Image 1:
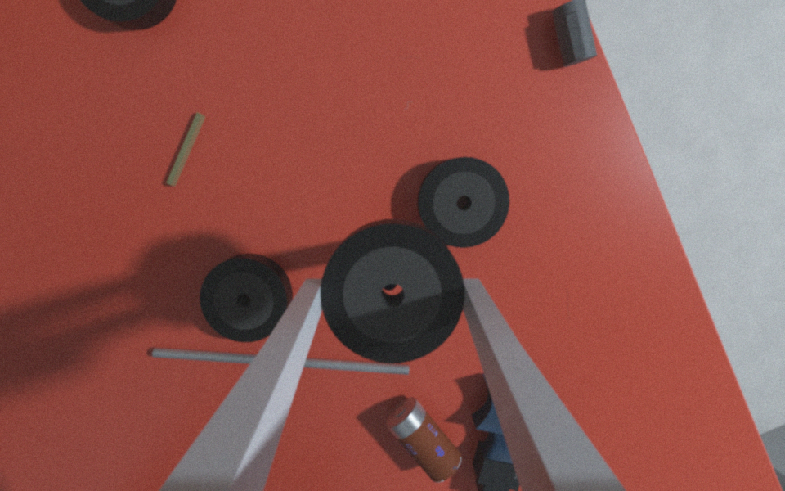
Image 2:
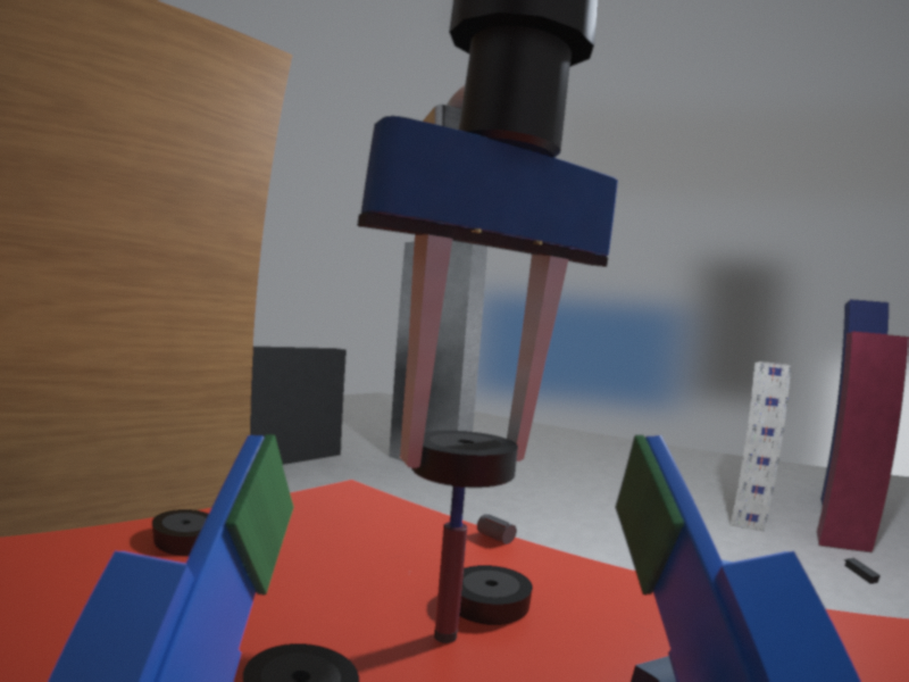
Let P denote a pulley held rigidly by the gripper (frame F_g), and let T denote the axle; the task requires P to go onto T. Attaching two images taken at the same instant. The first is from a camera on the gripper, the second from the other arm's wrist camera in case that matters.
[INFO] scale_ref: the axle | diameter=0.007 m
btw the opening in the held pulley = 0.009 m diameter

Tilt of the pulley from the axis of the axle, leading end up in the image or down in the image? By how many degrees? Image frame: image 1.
0°
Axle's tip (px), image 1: [388, 282]
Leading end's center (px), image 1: [392, 284]
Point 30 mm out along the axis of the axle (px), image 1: [388, 304]
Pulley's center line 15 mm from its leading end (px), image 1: [392, 294]
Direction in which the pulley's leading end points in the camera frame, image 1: [0.00, -0.17, 0.99]
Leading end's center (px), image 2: [463, 472]
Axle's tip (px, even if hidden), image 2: [460, 474]
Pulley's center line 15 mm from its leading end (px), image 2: [465, 444]
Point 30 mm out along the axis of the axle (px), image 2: [464, 418]
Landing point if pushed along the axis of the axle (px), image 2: [462, 474]
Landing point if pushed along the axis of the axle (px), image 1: [392, 283]
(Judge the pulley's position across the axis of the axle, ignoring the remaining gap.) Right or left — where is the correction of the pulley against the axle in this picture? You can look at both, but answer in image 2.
Left
